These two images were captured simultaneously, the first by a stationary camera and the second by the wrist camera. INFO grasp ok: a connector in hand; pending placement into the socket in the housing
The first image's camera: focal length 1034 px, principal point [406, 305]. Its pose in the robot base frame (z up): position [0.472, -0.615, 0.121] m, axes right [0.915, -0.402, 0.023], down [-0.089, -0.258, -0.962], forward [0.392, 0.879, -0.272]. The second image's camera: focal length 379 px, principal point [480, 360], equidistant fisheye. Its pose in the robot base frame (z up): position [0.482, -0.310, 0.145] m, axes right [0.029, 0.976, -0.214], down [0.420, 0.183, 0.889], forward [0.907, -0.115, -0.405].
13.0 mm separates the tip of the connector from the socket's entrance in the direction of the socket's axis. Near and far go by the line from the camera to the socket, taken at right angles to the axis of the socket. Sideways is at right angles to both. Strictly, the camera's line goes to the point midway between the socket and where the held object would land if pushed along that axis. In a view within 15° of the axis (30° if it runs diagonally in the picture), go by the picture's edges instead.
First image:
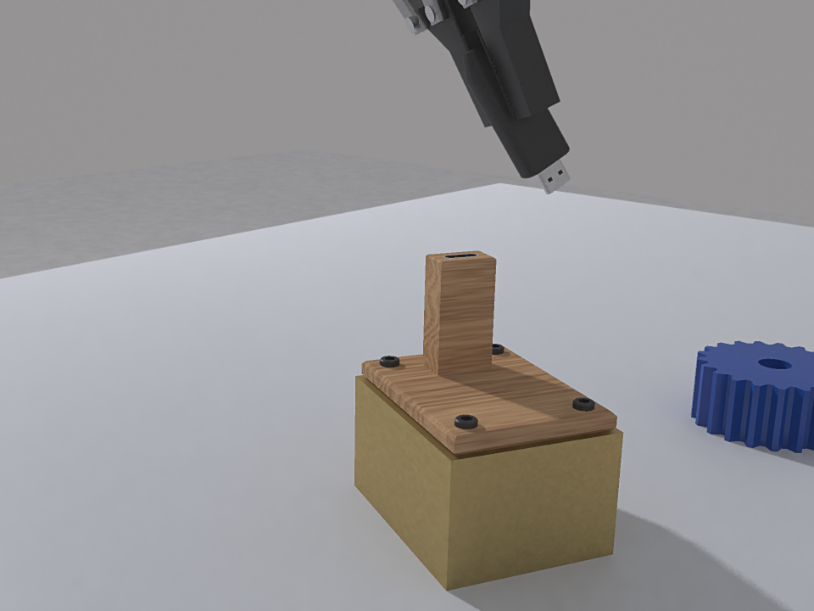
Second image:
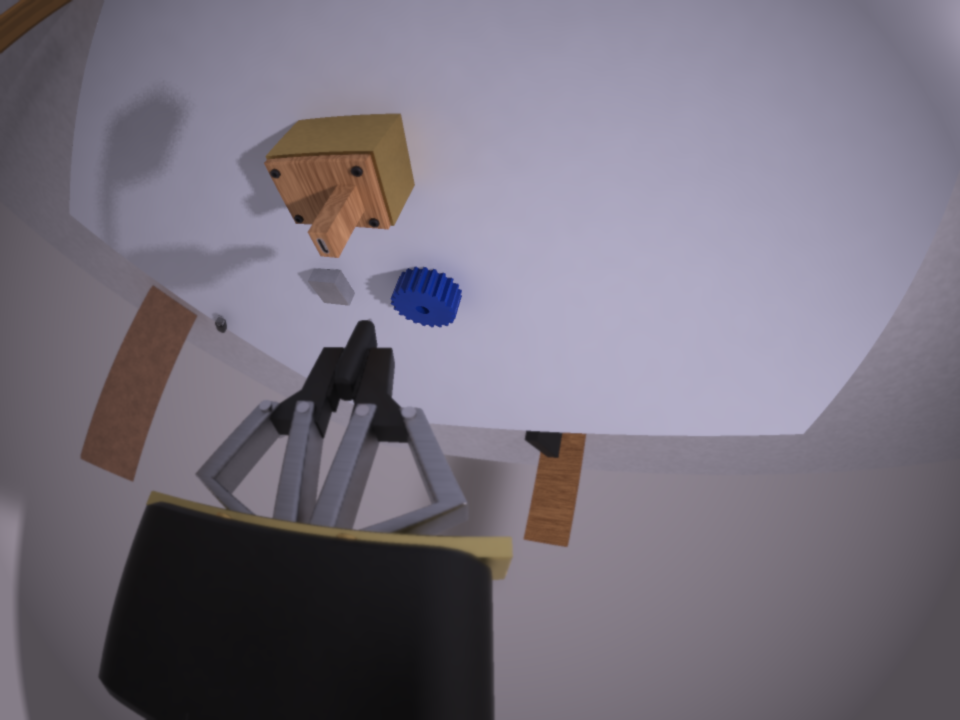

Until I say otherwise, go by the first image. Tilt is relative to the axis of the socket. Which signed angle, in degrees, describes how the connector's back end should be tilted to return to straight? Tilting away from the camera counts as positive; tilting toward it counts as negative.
+4°
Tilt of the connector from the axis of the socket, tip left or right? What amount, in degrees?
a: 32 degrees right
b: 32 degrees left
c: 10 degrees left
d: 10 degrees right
a
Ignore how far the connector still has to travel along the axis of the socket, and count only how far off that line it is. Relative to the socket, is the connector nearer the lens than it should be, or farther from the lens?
Farther
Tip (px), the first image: [558, 186]
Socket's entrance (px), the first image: [461, 256]
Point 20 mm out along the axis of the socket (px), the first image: [464, 174]
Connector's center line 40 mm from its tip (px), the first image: [485, 55]
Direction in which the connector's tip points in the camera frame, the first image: [0.51, 0.83, 0.24]
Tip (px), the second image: [371, 326]
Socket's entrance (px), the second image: [322, 246]
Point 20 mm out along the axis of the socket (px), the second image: [301, 286]
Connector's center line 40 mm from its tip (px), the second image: [346, 384]
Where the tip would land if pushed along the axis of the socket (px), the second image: [380, 302]
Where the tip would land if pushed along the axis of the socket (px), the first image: [555, 234]
